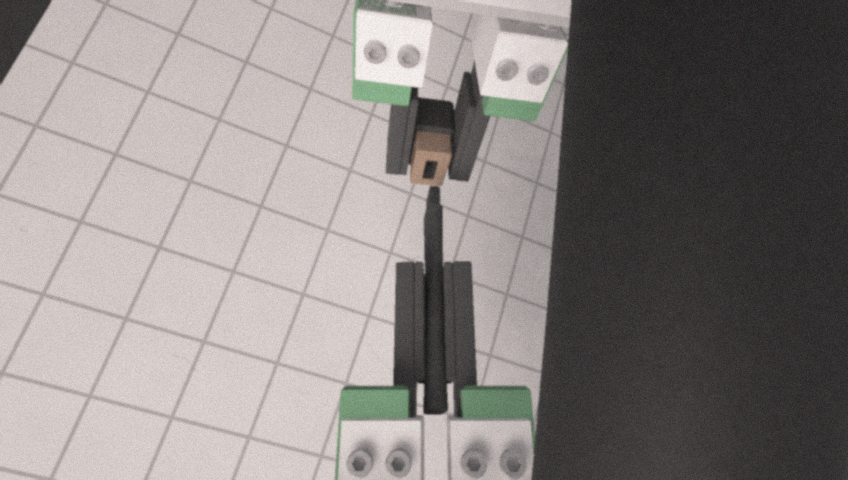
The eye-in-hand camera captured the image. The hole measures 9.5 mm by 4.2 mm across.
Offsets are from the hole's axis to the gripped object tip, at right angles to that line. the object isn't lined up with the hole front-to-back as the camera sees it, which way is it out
forward, toward the camera
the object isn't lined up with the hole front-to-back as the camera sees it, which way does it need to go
back, away from the camera
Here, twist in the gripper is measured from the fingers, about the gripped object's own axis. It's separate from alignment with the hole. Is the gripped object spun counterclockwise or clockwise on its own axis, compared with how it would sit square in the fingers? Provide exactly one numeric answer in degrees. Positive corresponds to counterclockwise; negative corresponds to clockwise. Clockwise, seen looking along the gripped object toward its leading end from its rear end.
-9
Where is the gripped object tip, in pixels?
(432, 194)
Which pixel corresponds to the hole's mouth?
(429, 170)
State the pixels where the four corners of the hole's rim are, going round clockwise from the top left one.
(426, 159), (438, 161), (433, 179), (421, 178)
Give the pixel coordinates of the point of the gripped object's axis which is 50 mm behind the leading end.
(434, 350)
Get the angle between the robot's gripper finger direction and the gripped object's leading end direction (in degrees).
8°
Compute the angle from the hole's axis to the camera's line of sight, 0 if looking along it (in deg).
50°
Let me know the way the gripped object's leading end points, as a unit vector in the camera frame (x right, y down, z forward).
[0.00, -0.87, 0.49]
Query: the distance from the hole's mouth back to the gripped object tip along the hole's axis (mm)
10.6 mm
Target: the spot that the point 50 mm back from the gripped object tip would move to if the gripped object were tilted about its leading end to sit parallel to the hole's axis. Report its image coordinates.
(434, 350)
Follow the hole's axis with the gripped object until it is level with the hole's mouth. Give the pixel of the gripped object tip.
(432, 168)
